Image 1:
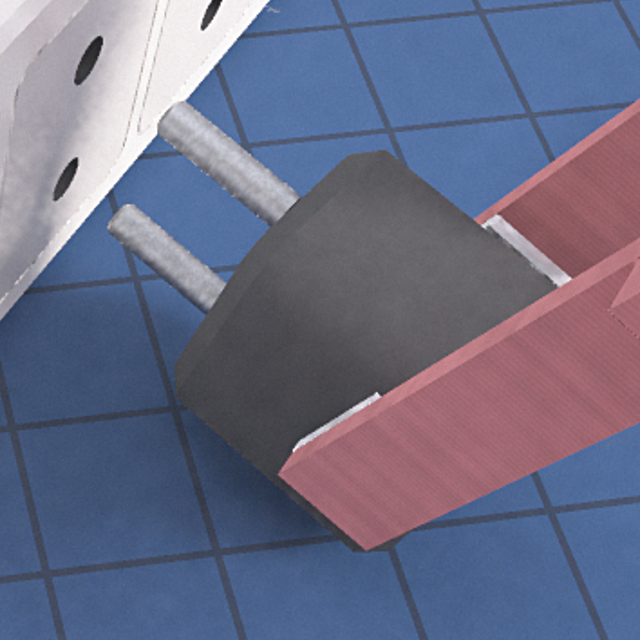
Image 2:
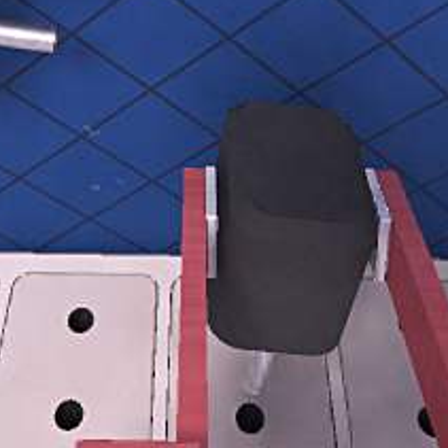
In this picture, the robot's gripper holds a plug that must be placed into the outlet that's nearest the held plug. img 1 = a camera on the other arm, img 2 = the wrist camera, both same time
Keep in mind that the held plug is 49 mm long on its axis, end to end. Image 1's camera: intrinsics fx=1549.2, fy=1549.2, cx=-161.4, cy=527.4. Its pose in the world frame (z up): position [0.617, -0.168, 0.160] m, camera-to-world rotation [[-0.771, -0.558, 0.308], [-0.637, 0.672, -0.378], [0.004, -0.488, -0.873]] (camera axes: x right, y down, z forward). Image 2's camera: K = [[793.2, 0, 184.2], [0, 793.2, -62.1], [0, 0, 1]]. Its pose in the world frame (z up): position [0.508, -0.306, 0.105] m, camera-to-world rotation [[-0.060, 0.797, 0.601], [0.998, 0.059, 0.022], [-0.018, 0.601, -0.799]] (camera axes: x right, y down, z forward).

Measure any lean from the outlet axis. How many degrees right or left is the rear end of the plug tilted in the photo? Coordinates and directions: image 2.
6.3° right.

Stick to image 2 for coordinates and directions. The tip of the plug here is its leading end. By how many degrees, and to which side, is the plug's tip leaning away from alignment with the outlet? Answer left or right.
6.3 degrees, left

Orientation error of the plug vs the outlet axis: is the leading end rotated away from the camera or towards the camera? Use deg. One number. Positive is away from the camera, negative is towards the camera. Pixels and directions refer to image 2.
-9.9

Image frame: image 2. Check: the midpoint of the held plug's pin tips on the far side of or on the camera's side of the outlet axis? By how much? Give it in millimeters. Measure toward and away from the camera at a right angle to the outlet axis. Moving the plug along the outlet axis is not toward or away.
Far side, 1.5 mm

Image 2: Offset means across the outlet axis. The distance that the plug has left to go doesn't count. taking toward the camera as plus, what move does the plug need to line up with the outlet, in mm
+1.5 mm

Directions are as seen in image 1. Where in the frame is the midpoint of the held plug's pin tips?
(141, 167)

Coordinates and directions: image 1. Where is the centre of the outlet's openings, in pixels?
(76, 122)

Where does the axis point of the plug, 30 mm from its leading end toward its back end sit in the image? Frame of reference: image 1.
(345, 338)

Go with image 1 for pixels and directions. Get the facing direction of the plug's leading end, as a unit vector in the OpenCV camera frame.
[-0.71, -0.67, 0.20]

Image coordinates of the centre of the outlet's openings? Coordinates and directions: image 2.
(247, 368)

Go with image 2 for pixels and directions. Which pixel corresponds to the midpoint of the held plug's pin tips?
(250, 339)

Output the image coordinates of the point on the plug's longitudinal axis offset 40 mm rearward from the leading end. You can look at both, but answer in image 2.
(289, 196)

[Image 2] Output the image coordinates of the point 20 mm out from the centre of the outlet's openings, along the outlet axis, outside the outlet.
(252, 319)

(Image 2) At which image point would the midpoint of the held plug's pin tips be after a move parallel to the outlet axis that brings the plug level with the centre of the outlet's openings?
(248, 361)

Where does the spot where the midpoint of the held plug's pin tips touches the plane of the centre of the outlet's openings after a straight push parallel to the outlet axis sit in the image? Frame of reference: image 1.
(74, 132)

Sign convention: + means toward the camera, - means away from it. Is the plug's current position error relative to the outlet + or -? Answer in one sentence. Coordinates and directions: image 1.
The error is -.

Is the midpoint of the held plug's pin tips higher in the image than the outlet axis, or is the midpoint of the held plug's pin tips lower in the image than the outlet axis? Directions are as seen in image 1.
Lower
